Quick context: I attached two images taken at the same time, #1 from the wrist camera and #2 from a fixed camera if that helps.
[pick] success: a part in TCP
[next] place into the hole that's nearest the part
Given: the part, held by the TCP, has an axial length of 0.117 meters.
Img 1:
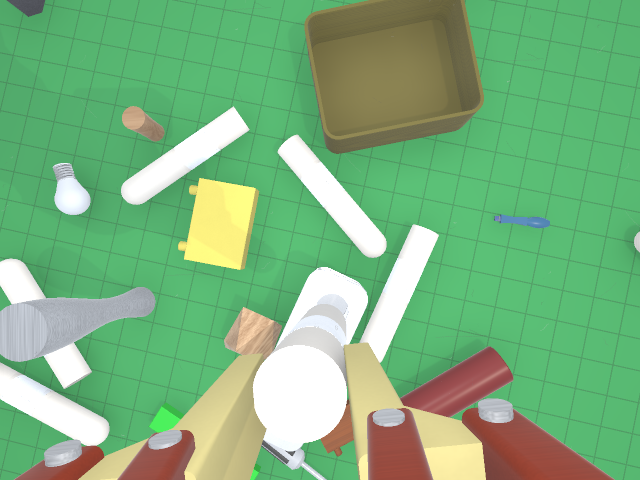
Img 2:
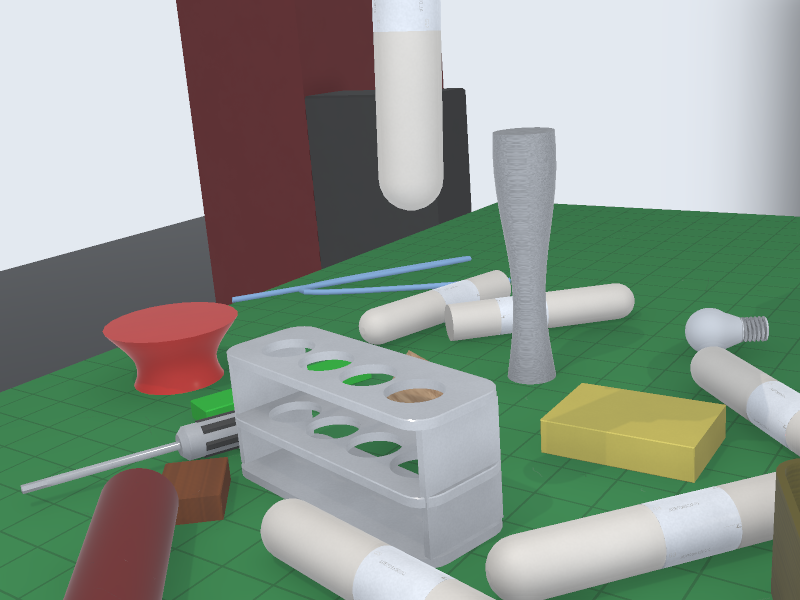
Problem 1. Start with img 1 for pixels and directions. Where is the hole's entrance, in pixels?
[331, 310]
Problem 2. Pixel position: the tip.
[325, 323]
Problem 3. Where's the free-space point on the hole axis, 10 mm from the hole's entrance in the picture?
[331, 312]
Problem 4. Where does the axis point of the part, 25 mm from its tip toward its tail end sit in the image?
[322, 330]
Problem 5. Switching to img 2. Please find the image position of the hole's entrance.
[414, 390]
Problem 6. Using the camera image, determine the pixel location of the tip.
[411, 209]
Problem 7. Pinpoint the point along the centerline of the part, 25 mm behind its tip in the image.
[409, 135]
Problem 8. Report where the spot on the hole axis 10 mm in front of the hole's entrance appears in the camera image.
[412, 364]
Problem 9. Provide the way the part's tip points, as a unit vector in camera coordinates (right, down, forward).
[0.03, 0.96, 0.28]
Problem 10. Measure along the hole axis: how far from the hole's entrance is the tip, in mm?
66 mm
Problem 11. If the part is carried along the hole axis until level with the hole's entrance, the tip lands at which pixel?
[424, 388]
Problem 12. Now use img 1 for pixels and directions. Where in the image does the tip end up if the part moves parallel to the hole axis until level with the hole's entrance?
[328, 306]
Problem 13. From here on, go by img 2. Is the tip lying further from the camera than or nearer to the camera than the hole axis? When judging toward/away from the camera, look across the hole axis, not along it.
Further
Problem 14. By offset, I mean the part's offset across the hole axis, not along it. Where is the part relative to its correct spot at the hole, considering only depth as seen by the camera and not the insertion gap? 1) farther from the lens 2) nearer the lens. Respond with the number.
1
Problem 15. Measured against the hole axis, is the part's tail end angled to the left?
No
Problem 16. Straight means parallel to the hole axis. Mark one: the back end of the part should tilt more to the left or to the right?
left
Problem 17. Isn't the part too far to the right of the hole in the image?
Yes
